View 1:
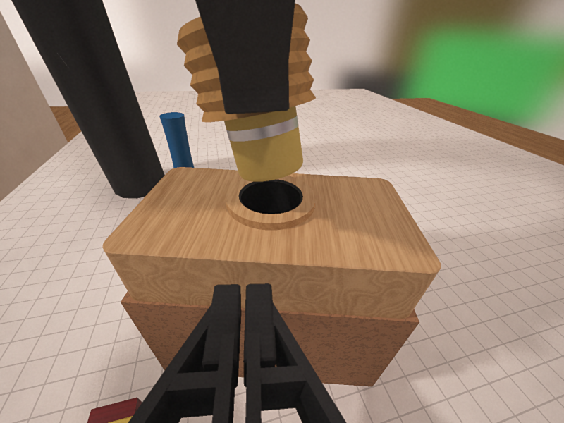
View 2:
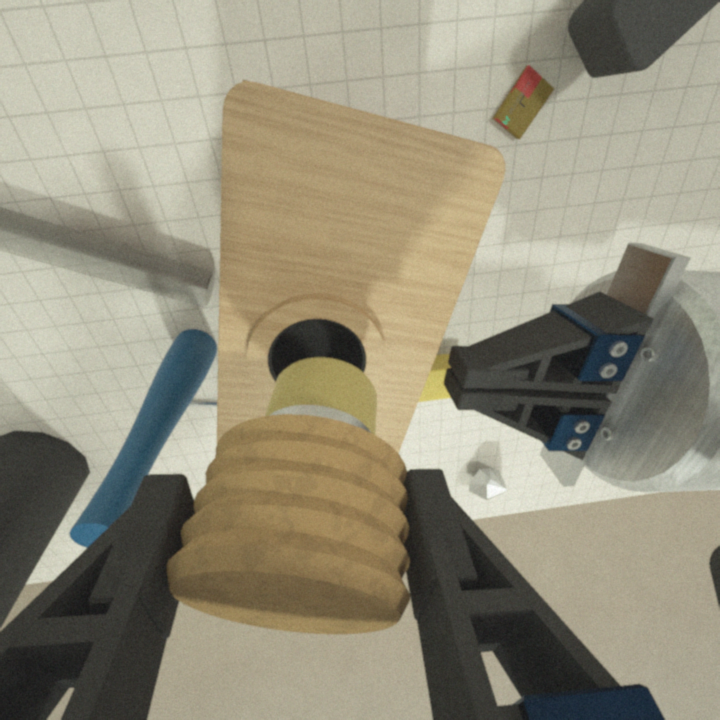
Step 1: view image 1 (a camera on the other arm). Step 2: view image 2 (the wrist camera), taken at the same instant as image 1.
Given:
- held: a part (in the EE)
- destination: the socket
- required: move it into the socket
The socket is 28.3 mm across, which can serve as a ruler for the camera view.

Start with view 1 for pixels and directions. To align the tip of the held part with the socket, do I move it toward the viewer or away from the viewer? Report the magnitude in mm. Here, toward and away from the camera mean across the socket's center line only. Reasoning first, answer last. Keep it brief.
View 1: leading end at x=271, y=168, socket at x=271, y=194
View 2: leading end at x=326, y=392, socket at x=317, y=362
Let g be the gap along the axis, d the offset away from view 1's camera, and s the offset to the right in view 1
s ≈ 0.0 mm
In view 1 it looks 11.0 mm out along the axis: 0.84 g + 0.55 d = 11.0
In view 2 it looks 2.4 mm across the axis (right is positive): -1.0 d + 0.08 s = 2.4
Solving: g = 14.7 mm, d = -2.4 mm
Final answer: 2.4 mm away
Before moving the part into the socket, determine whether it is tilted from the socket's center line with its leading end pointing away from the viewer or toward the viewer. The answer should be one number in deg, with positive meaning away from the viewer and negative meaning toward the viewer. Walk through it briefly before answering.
If it were straight, the part would be seen about 63° from end-on
It's seen about 72° from end-on
Its rear end leans 72 - 63 = 9° away from the viewer, so its leading end points toward the viewer
Final answer: -9
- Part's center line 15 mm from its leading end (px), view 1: x=264, y=133
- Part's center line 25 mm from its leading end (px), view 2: x=311, y=475
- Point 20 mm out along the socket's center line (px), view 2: x=317, y=404
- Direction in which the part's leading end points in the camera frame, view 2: [0.08, -0.69, 0.72]
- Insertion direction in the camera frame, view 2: [-0.10, -0.54, 0.83]
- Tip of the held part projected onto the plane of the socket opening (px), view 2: x=325, y=363
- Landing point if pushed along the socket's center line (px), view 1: x=271, y=197
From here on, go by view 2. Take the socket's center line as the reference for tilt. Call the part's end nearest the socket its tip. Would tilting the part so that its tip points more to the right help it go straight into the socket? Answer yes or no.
no
